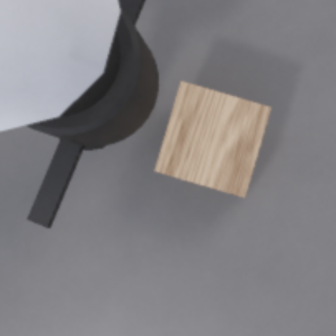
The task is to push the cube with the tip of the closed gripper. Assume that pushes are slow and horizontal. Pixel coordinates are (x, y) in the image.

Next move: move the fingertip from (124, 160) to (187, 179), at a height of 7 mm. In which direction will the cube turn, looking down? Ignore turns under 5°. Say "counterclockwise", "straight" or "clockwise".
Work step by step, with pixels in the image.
In the image, it goes mostly right.
The center of mass is at (214, 142).
The push's line passes below the center of mass.
Pushing right, below the center of mass, turns it counterclockwise.
Answer: counterclockwise
